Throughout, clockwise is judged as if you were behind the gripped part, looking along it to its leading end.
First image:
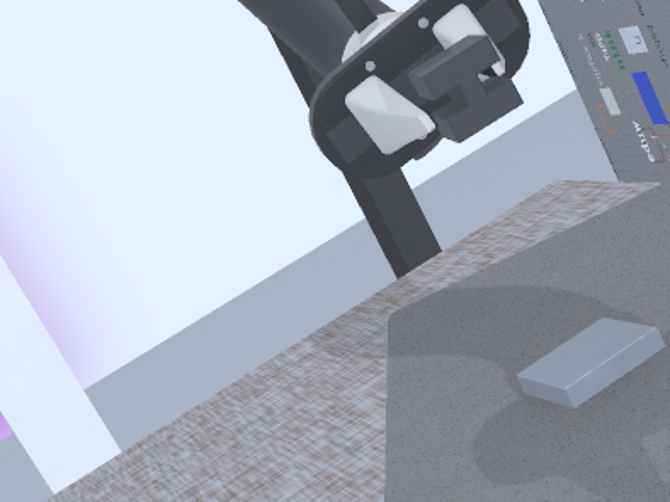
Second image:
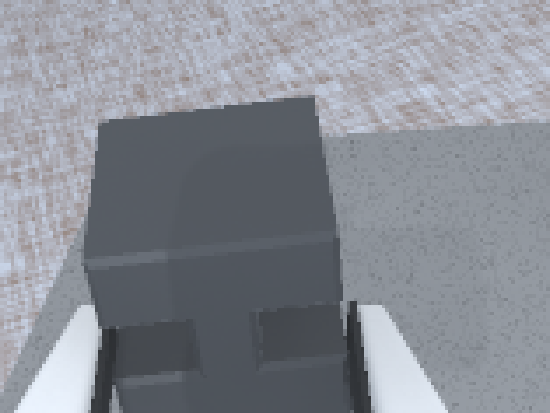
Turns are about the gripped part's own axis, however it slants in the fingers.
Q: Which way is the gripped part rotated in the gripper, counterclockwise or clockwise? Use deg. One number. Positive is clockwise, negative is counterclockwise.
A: -7.0
